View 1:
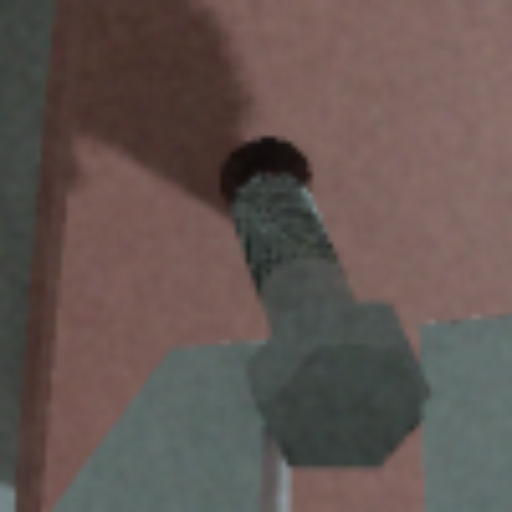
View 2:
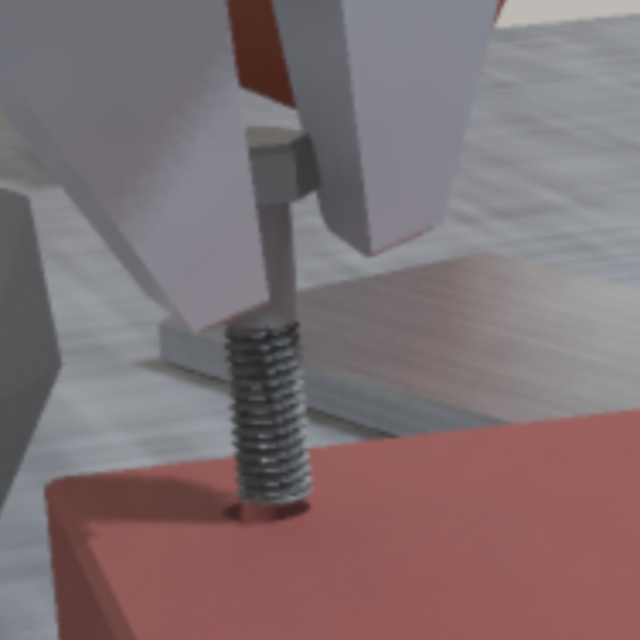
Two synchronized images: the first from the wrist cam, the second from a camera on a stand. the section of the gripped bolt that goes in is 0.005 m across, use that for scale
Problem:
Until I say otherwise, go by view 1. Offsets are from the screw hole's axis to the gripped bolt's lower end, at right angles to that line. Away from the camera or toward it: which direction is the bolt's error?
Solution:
Away from the camera.
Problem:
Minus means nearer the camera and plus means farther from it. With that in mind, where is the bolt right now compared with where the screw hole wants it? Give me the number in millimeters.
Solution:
+1 mm
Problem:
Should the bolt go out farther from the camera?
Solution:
No
